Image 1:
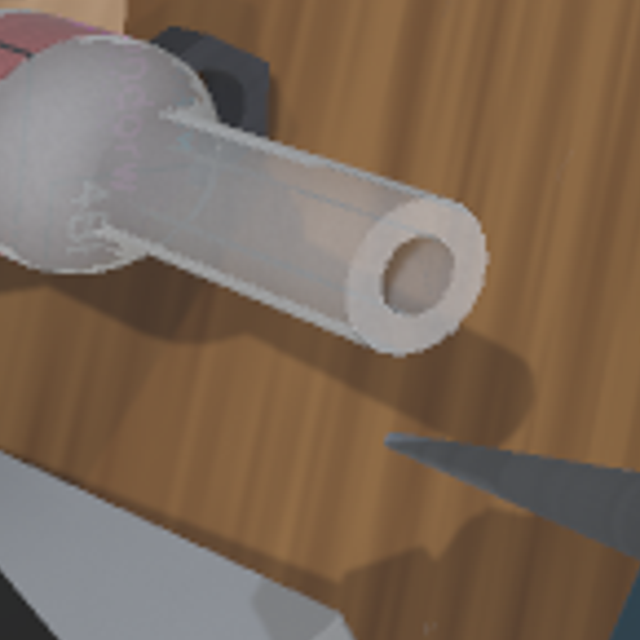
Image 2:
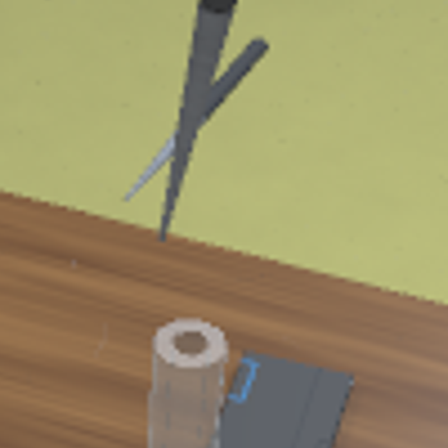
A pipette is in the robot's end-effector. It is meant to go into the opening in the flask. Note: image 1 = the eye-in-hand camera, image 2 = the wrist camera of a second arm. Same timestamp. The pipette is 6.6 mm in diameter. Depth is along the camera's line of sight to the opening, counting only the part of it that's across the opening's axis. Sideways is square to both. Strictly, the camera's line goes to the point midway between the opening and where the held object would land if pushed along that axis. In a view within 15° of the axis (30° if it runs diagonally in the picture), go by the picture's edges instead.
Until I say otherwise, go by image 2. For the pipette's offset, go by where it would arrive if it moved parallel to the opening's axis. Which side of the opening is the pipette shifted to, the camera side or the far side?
The far side, 12.0 mm.
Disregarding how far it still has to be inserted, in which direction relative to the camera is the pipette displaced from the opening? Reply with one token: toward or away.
away
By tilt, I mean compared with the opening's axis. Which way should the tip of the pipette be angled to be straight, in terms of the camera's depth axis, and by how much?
Away from the camera, 4.2°
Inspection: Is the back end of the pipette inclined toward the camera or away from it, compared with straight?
The back end is inclined 4.2° away from the camera.
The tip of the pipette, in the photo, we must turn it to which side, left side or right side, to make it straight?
right
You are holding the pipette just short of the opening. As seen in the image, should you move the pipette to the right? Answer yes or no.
Yes
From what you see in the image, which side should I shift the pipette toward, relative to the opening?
The right
